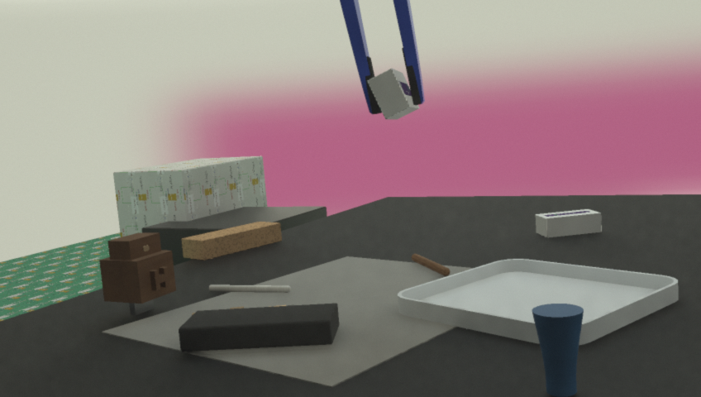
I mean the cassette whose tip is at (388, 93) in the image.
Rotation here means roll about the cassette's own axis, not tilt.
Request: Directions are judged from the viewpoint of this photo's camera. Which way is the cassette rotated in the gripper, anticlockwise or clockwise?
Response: Anticlockwise
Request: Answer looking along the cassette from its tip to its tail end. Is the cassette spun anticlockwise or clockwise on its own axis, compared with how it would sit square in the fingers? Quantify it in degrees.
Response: 14° anticlockwise
